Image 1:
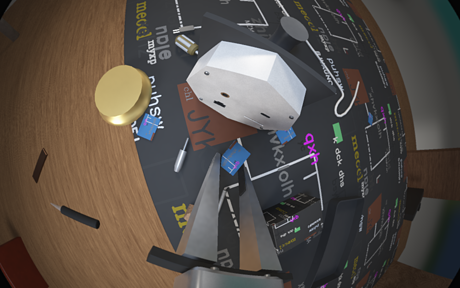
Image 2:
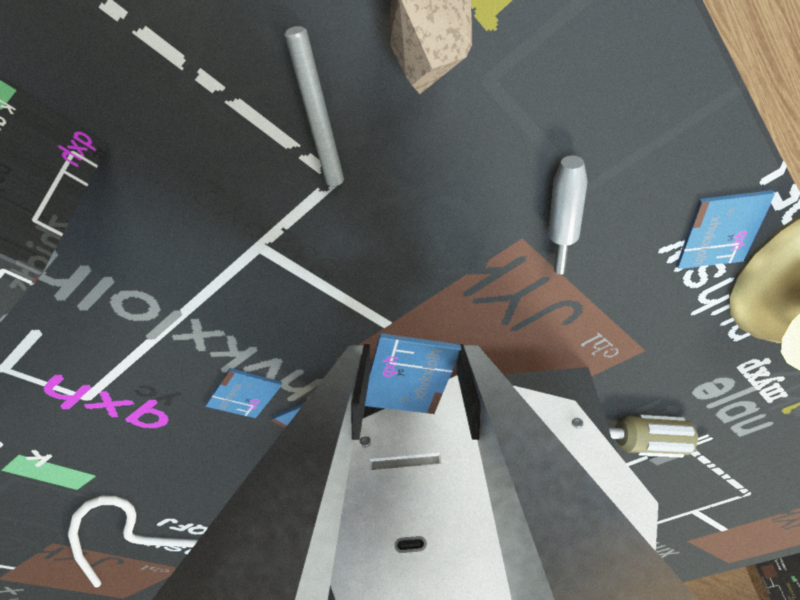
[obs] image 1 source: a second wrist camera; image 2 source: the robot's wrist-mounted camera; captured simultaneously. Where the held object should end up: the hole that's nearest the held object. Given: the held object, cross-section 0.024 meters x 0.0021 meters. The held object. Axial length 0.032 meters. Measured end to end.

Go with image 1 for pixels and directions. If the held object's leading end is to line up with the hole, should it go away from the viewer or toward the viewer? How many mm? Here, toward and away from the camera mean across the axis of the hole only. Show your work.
Image 1: leading end at x=243, y=147, hole at x=254, y=120
Image 2: leading end at x=398, y=407, hole at x=405, y=461
Let g be the gap along the axis, d the offset away from image 1's camera, and s the offset to the right in image 1
s ≈ -1.1 mm
In image 1 it looks 31.7 mm out along the axis: 0.95 g + 0.33 d = 31.7
In image 2 it looks 17.0 mm out along the axis: 0.43 g + 0.88 d - 0.19 s = 17.0
Solving: g = 32.2 mm, d = 3.3 mm
Answer: toward, 3.3 mm

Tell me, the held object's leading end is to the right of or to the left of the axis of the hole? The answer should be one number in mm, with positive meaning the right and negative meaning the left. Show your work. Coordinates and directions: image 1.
Leading end at x=243, y=147, hole at x=254, y=120
Gap along the axis ≈ 32.4 mm
Pushed straight in, it lands at x=253, y=121
Its miss has a component of 0.9 px to the left
Scale that way ≈ 0.87 px/mm
Offset = 0.9 / 0.87 = 1.0 mm
Answer: -1.0

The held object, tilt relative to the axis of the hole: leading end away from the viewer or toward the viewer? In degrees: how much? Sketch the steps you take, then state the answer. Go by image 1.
If it were straight, the held object would be seen about 81° from end-on
It's seen about 82° from end-on
Its back end leans 82 - 81 = 1° away from the viewer, so its leading end points toward the viewer
Answer: toward, 1°

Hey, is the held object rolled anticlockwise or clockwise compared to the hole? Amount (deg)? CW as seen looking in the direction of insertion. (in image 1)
clockwise, 3°

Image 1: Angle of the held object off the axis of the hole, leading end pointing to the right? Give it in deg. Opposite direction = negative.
17

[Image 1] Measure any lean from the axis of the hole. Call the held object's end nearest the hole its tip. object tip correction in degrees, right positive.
-17
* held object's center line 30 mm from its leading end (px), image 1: x=225, y=167
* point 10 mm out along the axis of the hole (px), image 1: x=251, y=128
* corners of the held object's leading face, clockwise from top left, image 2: x=362, y=400, x=434, y=409, x=434, y=414, x=361, y=405
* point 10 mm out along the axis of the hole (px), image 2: x=403, y=448
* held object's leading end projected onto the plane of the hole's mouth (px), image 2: x=404, y=452
